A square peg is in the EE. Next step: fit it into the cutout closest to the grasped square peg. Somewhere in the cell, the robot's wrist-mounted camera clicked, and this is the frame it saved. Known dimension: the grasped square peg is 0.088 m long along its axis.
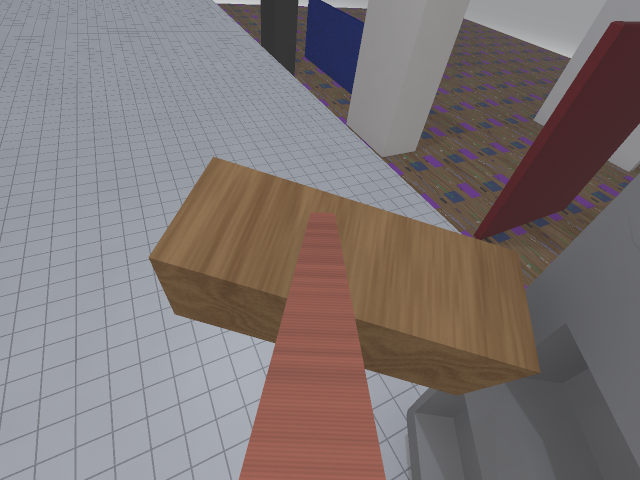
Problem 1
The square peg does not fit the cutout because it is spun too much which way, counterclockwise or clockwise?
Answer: clockwise

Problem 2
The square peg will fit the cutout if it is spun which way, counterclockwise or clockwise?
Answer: counterclockwise

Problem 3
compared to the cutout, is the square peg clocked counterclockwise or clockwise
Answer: clockwise

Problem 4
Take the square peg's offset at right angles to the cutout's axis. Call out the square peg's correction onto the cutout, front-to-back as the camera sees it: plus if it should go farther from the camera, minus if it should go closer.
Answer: -6 mm

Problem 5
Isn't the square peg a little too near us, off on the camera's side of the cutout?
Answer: No

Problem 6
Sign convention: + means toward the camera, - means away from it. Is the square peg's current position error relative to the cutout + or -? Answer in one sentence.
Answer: The error is -.

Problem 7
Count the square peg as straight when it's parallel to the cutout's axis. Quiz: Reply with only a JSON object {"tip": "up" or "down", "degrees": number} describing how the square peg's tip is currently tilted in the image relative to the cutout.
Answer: {"tip": "down", "degrees": 8}

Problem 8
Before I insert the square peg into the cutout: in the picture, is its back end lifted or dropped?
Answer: Lifted

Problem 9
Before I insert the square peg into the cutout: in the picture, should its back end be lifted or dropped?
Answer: Dropped

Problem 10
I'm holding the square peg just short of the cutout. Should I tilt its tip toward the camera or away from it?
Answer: Toward the camera.

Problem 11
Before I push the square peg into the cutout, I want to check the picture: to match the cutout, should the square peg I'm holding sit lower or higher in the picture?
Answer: lower

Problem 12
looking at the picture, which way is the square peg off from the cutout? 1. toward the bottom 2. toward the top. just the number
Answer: 2

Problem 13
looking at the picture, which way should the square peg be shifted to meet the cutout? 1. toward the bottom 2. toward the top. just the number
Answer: 1
